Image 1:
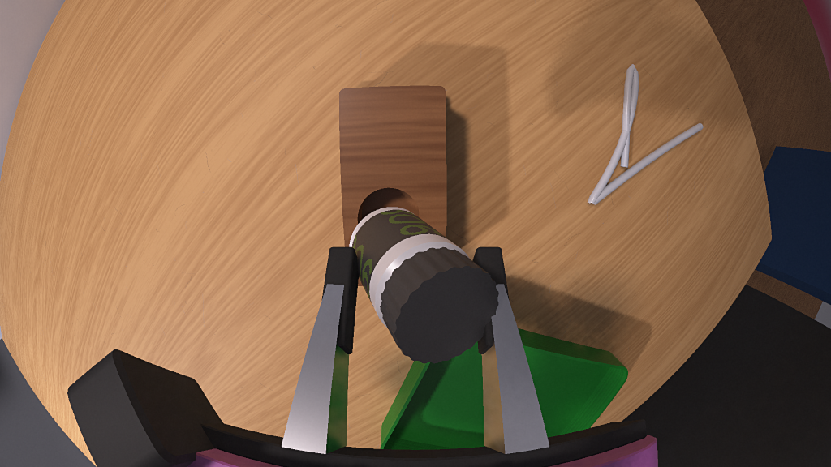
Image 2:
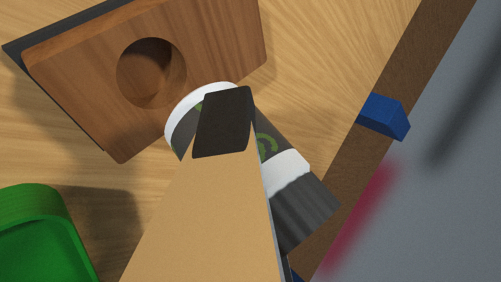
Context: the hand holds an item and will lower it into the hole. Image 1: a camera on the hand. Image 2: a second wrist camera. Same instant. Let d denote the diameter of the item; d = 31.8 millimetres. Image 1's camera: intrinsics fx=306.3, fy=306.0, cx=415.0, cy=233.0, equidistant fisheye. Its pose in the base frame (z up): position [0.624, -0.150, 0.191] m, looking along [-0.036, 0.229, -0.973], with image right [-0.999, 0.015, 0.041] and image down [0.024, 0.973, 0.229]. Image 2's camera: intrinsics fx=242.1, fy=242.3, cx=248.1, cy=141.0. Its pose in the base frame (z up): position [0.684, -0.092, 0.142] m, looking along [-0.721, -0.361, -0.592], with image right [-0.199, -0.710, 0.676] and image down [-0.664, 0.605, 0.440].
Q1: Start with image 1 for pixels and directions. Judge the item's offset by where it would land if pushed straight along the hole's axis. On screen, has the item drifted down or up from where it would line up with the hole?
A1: Down

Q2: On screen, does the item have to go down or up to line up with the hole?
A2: Up

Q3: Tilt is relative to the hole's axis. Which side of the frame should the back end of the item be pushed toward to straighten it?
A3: Left

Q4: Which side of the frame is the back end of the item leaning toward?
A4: Right

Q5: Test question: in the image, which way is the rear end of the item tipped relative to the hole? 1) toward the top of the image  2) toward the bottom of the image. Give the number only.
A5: 2

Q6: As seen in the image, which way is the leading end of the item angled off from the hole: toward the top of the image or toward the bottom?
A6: top

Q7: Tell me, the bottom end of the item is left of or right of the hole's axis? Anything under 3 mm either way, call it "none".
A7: none
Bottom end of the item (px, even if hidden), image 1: (387, 244)
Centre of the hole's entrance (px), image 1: (389, 219)
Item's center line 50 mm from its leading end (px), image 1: (446, 314)
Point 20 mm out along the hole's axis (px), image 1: (387, 227)
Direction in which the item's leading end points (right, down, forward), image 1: [-0.38, -0.33, 0.86]
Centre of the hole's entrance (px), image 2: (154, 75)
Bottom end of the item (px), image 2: (203, 113)
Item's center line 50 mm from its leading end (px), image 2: (295, 230)
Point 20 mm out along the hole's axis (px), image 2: (176, 89)
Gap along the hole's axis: 42.1 mm
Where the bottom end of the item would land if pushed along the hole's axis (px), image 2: (152, 80)
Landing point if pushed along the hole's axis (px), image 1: (391, 223)
